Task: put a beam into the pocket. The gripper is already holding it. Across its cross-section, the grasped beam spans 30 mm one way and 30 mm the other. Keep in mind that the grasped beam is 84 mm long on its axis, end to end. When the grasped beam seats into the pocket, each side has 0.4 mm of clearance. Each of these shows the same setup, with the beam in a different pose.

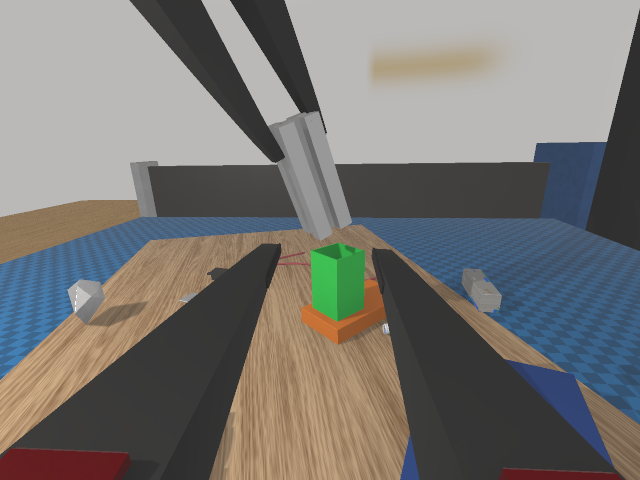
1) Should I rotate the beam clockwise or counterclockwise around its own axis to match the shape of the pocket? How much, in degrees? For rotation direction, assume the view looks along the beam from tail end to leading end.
counterclockwise, 12.4°
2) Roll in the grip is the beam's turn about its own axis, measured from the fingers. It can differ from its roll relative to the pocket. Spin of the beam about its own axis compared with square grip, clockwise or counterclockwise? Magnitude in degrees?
clockwise, 12.4°
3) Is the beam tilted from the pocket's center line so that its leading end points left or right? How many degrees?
right, 16.2°
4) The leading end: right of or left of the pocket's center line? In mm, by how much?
left, 8.6 mm
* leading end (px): [327, 226]
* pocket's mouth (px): [337, 250]

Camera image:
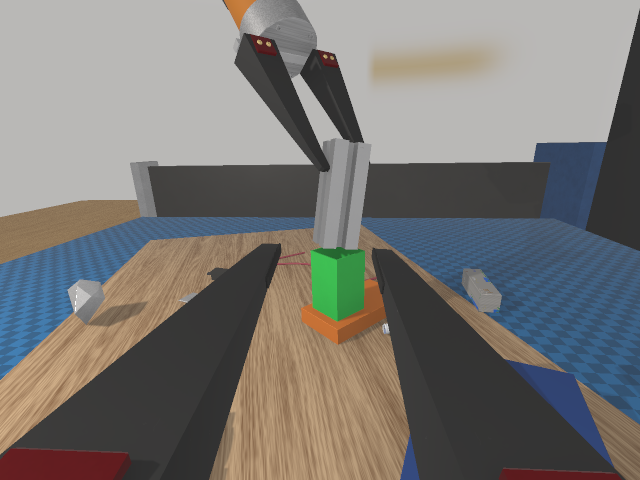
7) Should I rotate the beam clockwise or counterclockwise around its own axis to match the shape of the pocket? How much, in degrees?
counterclockwise, 22.7°
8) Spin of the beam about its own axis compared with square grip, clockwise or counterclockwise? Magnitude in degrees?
clockwise, 22.7°
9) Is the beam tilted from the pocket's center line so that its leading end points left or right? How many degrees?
left, 7.4°
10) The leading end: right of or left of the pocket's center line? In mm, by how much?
left, 3.0 mm
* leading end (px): [334, 245]
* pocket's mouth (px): [337, 250]

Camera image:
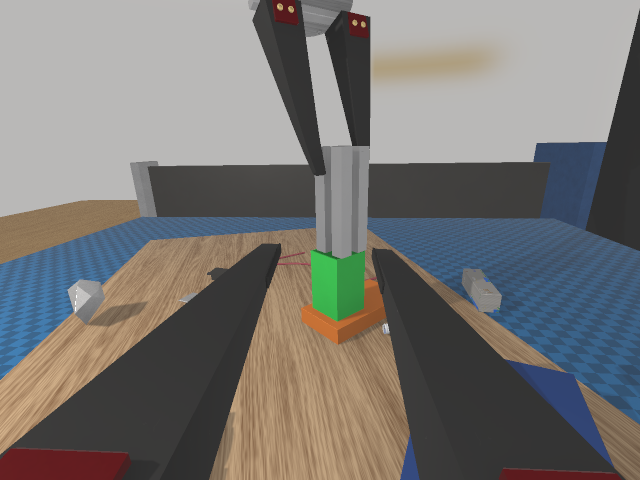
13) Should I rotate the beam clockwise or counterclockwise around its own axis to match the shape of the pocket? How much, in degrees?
clockwise, 1.4°
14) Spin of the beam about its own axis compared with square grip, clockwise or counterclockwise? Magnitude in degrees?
counterclockwise, 11.5°
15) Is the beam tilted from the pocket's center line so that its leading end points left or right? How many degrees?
left, 0.2°
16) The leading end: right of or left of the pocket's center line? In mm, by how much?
right, 3.3 mm
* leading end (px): [341, 249]
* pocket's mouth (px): [337, 250]

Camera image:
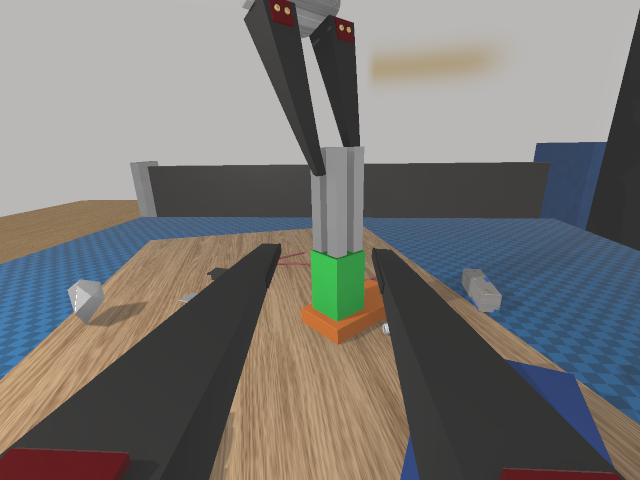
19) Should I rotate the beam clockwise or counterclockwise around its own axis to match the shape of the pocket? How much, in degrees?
0.0°
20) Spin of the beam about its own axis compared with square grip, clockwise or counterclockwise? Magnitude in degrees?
0.0°
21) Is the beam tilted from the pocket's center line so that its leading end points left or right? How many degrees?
0.0°
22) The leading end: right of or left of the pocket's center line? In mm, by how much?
0.0 mm
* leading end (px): [337, 249]
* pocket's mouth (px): [337, 250]

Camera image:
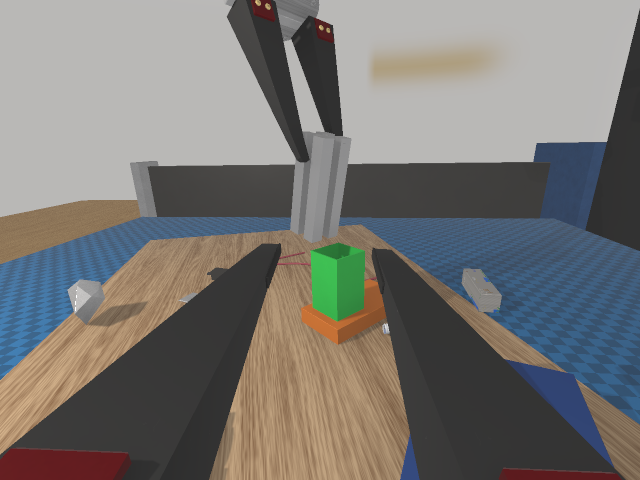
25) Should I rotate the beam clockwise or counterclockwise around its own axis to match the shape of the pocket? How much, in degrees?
clockwise, 2.2°
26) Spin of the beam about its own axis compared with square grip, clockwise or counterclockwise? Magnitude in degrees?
counterclockwise, 0.7°
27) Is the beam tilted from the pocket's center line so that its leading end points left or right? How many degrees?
left, 7.9°
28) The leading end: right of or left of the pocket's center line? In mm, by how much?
left, 20.9 mm
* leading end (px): [313, 233]
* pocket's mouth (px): [337, 250]

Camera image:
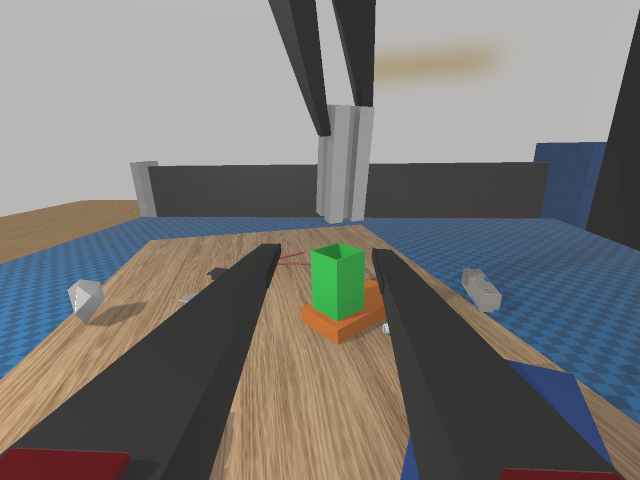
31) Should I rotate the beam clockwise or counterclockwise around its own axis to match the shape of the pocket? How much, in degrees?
counterclockwise, 18.9°
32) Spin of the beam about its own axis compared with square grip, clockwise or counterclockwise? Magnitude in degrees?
clockwise, 18.9°
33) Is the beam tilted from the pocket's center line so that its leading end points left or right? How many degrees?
left, 3.8°
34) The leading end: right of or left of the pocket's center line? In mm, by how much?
right, 1.5 mm
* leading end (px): [339, 215]
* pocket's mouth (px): [337, 250]

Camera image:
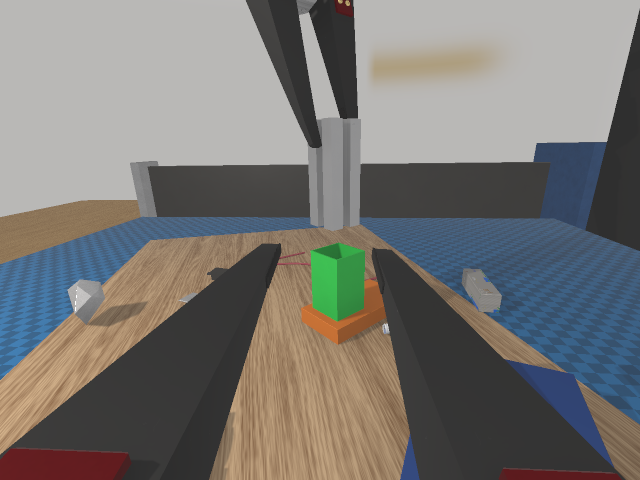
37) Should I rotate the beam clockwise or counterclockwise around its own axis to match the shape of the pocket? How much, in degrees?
counterclockwise, 2.4°
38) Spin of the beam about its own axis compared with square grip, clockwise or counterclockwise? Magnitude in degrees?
0.0°
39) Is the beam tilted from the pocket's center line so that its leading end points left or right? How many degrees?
0.0°
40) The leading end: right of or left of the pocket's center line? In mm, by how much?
left, 2.3 mm
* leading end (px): [334, 224]
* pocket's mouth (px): [337, 250]

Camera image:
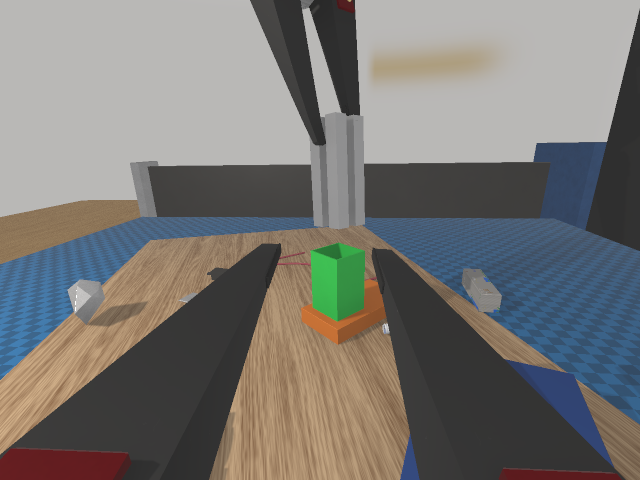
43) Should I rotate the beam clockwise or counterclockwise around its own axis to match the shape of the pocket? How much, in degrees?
clockwise, 1.0°
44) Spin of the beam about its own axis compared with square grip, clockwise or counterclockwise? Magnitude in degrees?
counterclockwise, 1.1°
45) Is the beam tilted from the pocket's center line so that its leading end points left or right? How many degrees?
right, 1.5°
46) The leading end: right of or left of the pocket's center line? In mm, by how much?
right, 1.5 mm
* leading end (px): [339, 225]
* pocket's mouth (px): [337, 250]
